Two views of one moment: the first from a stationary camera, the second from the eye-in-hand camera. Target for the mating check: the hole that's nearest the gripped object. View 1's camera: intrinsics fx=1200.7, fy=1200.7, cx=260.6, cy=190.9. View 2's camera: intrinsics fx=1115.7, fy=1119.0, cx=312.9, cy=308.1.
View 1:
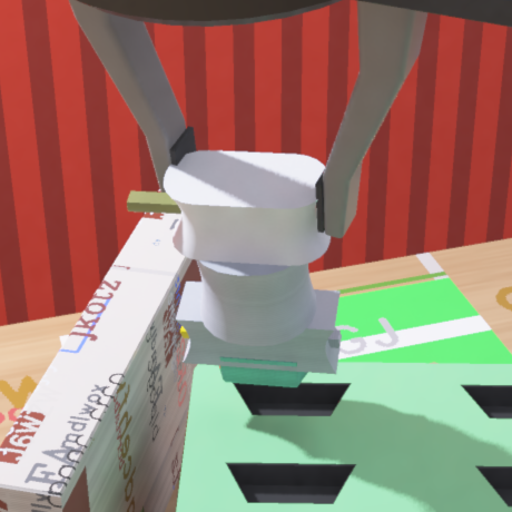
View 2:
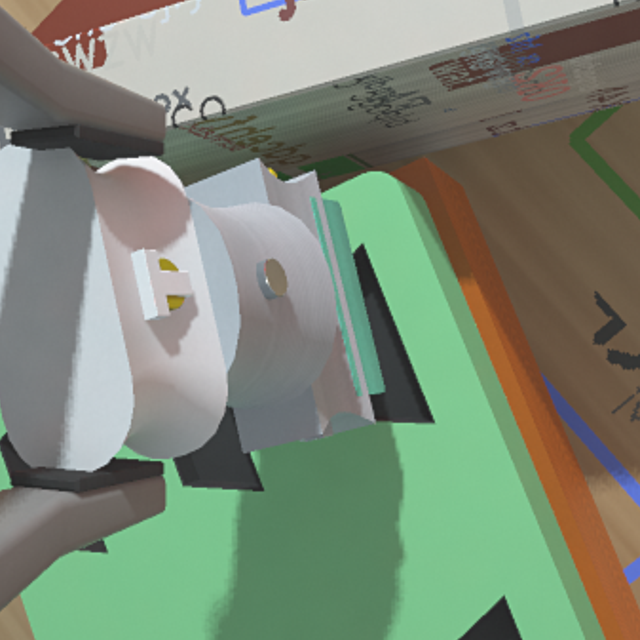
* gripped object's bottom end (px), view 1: [264, 366]
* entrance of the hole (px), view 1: [291, 398]
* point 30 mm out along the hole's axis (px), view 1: [292, 306]
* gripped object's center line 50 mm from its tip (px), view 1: [250, 227]
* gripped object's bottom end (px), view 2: [329, 306]
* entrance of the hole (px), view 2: [361, 348]
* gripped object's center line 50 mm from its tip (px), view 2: [133, 306]
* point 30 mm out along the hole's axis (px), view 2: [307, 349]
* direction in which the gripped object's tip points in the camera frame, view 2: [0.49, 0.00, 0.87]
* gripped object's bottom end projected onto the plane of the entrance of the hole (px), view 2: [347, 308]
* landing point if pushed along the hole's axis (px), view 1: [264, 397]
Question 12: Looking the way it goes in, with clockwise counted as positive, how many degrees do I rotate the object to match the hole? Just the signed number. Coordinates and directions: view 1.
-8
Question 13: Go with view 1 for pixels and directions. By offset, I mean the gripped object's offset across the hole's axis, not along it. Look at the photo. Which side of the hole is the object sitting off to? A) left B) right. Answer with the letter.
A
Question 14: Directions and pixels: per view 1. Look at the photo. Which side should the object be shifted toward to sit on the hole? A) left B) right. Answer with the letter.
B
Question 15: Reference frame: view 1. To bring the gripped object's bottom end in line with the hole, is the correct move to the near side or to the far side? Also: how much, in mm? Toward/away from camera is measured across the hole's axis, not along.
near side, 0.4 mm
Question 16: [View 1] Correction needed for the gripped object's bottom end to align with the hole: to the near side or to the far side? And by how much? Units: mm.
near side, 0.4 mm
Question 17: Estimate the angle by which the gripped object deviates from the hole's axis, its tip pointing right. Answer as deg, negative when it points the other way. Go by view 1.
3
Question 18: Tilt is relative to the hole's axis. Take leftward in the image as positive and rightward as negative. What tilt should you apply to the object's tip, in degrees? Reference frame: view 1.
3°
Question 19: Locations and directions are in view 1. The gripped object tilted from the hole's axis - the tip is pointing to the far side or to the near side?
far side
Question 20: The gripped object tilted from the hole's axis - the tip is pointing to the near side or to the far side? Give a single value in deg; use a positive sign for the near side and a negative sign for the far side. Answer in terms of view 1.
-12
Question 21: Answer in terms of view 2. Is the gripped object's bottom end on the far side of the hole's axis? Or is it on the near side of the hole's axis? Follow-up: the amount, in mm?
far side, 2.7 mm
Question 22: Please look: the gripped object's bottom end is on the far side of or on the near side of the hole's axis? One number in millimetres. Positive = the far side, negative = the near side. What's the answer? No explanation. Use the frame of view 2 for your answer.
2.7
